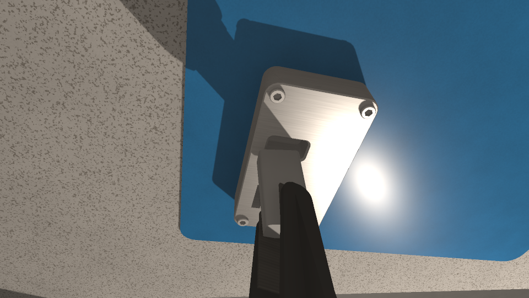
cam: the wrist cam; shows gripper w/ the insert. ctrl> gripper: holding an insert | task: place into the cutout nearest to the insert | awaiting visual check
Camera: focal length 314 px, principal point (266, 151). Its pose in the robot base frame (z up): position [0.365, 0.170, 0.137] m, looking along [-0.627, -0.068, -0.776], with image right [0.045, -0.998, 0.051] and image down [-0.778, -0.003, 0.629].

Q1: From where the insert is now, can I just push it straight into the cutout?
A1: No. Swing the insert's rear end 11 deg closer to the camera, pivoting on its tip. Twist it 5 deg clockwise, as seen from its rear end. Shift the insert 0.005 m right and 0.002 m closer to the camera. Then guide it straight in.
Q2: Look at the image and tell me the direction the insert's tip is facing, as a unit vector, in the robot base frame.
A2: [0.18, 0.05, -0.98]
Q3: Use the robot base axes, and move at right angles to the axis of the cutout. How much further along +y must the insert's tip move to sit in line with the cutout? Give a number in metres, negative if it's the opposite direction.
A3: -0.005
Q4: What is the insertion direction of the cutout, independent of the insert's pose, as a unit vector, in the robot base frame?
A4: [0.00, 0.00, -1.00]
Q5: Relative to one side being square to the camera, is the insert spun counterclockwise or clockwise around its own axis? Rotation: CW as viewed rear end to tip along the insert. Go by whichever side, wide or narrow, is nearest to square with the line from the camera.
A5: clockwise
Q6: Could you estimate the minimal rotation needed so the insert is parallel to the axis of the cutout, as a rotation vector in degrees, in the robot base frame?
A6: [-3, 10, 0]
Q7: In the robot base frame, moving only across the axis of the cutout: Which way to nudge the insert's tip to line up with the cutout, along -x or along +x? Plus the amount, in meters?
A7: +x, 0.002 m
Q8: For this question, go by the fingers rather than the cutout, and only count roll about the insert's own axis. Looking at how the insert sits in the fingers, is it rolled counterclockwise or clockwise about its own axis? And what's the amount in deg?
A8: counterclockwise, 20 deg
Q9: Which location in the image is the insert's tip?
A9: (277, 157)
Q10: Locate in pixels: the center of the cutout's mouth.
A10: (286, 149)
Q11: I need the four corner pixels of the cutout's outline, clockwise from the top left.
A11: (269, 136), (309, 142), (302, 161), (264, 155)
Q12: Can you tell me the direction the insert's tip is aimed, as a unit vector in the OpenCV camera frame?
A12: [-0.09, -0.76, 0.65]
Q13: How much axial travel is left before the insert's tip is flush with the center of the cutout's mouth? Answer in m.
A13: 0.004 m
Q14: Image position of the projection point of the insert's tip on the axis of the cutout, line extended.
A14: (287, 153)
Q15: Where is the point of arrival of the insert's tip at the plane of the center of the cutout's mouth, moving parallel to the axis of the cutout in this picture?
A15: (277, 153)
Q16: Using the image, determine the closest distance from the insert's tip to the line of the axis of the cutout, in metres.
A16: 0.005 m
